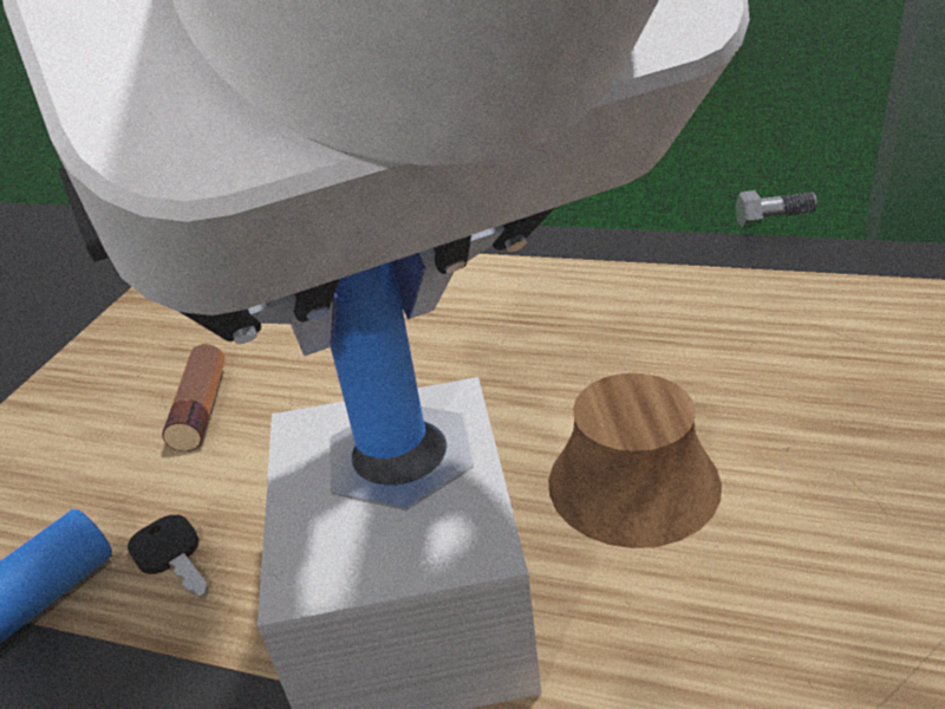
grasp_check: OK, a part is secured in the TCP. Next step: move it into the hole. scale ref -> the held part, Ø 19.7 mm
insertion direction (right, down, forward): [0.11, 0.80, 0.59]
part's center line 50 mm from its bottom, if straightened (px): (355, 277)
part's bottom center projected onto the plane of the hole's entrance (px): (390, 438)
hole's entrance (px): (399, 450)
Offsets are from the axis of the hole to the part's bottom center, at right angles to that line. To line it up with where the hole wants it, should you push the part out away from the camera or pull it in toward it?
Pull in
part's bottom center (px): (389, 433)
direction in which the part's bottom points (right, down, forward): [0.11, 0.80, 0.59]
